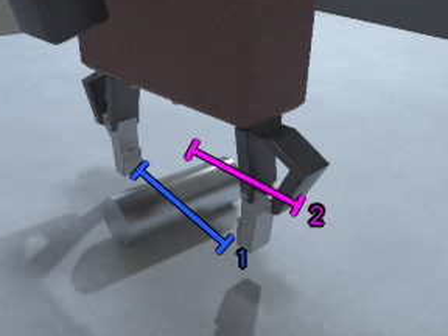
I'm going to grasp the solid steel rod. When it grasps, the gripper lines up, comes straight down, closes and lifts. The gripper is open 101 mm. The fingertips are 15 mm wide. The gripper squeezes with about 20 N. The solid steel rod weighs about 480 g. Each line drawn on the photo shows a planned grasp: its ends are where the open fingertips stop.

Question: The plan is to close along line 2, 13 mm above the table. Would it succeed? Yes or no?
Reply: No
